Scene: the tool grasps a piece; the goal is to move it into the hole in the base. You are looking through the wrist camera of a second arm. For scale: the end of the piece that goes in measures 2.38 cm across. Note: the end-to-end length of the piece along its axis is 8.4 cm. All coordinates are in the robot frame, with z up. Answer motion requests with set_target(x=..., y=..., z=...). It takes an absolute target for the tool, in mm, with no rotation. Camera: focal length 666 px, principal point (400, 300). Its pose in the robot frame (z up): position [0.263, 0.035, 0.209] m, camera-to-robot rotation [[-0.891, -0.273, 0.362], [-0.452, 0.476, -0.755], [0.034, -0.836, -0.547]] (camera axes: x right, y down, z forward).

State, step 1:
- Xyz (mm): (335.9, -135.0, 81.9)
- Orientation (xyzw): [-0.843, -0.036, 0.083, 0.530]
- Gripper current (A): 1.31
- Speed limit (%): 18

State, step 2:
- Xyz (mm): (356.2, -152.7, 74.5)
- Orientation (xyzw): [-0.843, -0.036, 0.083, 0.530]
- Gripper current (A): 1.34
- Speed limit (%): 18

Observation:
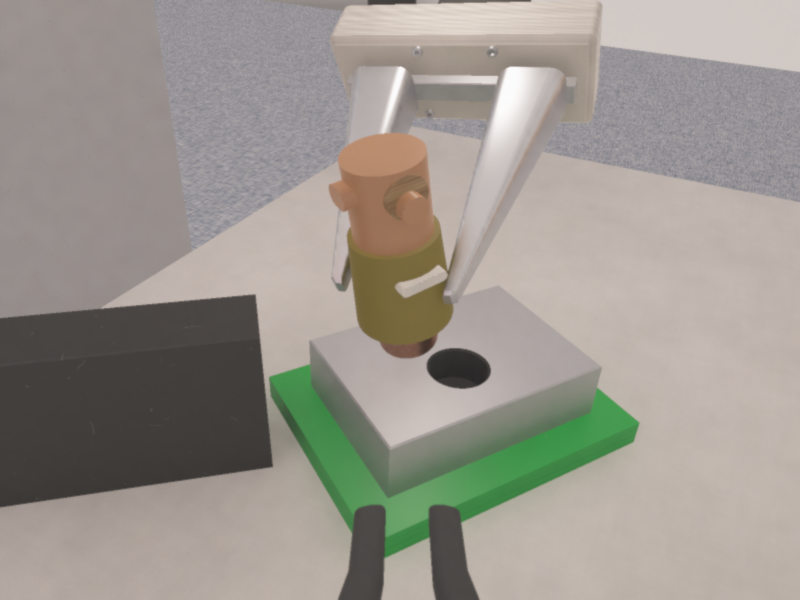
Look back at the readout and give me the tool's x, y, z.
(356.2, -152.7, 74.5)
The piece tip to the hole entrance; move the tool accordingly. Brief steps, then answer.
Now at (356.2, -152.7, 74.5)
Move by (-21.2, -3.8, -9.3)
x: 356.2 - 21.2 = 335.0
y: -152.7 - 3.8 = -156.5
z: 74.5 - 9.3 = 65.2
Answer: set_target(x=335.0, y=-156.5, z=65.2)
